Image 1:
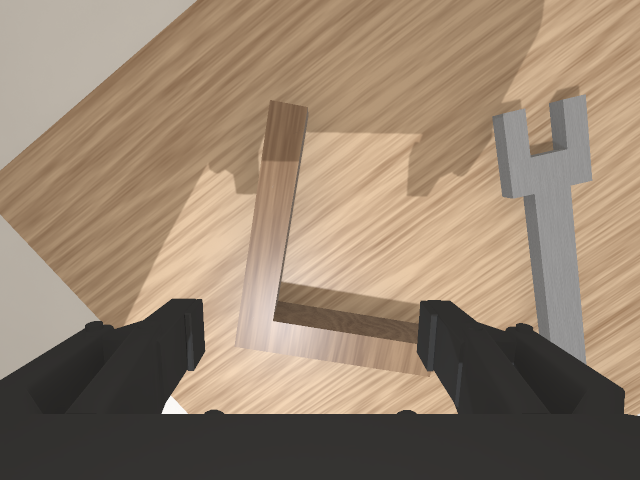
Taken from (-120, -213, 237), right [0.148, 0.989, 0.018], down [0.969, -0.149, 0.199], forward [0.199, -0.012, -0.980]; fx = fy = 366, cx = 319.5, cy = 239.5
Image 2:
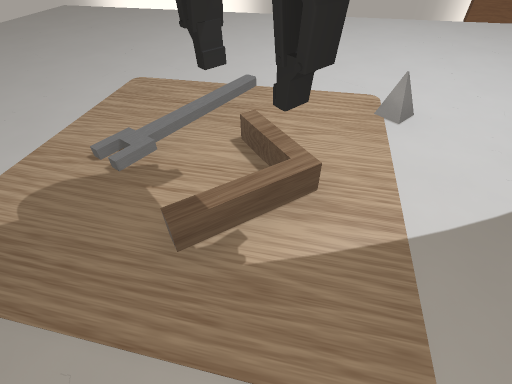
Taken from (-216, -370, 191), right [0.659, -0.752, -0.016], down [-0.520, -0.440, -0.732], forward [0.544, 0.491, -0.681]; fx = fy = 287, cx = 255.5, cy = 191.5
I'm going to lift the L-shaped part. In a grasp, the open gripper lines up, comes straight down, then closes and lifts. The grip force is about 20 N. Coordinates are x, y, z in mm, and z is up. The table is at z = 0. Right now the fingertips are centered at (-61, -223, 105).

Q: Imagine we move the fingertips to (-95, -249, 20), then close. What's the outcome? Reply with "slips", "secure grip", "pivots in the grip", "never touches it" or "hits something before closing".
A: secure grip

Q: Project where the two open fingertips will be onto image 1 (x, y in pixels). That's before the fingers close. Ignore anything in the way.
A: (190, 217) and (329, 219)

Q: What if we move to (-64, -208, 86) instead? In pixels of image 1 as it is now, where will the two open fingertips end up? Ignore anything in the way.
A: (251, 293) and (439, 294)

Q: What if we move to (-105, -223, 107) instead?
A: (176, 212) and (407, 214)

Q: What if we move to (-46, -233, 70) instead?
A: (211, 325) and (380, 326)

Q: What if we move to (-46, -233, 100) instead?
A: (191, 356) and (393, 356)
